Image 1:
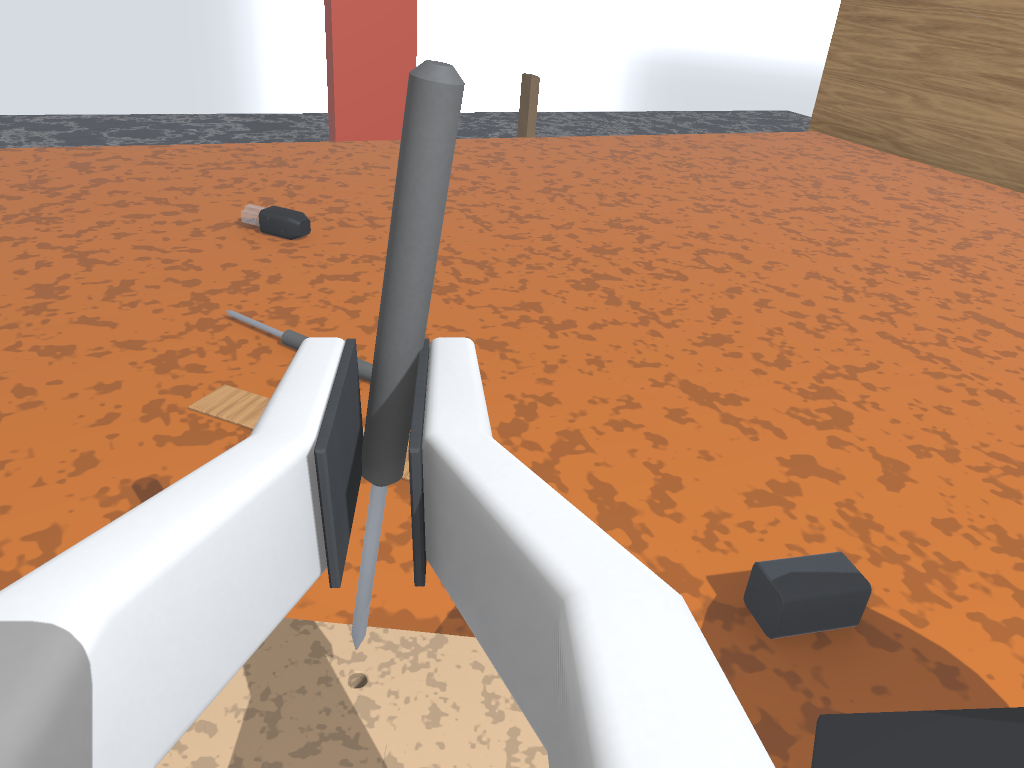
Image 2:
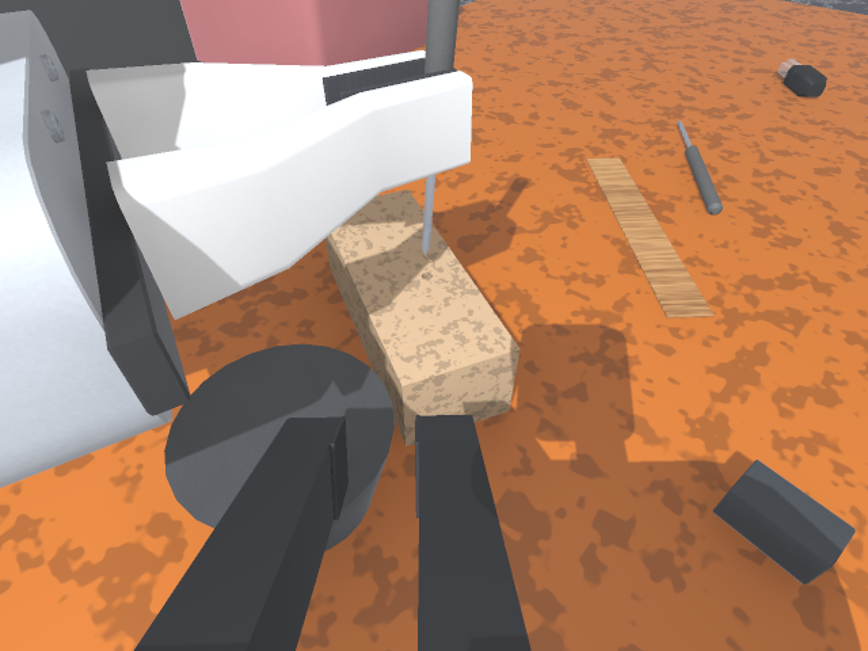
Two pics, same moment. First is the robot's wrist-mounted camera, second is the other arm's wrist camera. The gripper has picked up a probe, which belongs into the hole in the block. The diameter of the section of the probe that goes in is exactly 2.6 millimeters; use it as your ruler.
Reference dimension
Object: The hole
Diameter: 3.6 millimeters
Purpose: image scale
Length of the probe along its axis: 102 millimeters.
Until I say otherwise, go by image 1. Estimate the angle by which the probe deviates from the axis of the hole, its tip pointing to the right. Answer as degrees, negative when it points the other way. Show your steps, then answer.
Tip at (356, 649)
50 mm back along its center line: (388, 420)
If it were straight, that would be at (349, 418)
The difference has a component of 39.1 px to the right
At about 6.63 px/mm, that's 39.1 / 6.63 = 5.9 mm
Its top leans asin(5.9 / 50) = 7° that way, so its tip points to the left
So: -7
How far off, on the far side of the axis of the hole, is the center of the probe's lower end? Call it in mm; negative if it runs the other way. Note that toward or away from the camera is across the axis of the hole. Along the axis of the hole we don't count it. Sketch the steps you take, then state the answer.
Image 1: tip at (356, 649), hole at (357, 679)
Image 2: tip at (425, 255), hole at (427, 275)
Let g be the gap along the axis, d the offset away from image 1's camera, and s the offset to the right in image 1
s ≈ 0.0 mm
In image 1 it looks 5.3 mm out along the axis: 0.65 g + 0.76 d = 5.3
In image 2 it looks -0.6 mm across the axis (right is positive): 0.81 d + 0.59 s = -0.6
Solving: g = 9.0 mm, d = -0.7 mm
So: -0.7
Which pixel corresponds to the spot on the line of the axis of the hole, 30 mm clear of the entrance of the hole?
(354, 559)
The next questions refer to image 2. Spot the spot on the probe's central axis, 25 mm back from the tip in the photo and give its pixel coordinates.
(429, 194)
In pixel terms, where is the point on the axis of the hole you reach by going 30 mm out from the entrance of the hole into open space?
(426, 200)
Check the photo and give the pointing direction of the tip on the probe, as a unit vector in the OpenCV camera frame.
[-0.07, 0.62, 0.78]
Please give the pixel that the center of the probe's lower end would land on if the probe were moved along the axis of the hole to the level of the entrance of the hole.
(425, 276)
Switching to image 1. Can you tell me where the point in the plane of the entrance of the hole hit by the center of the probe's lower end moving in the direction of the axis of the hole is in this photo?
(357, 682)
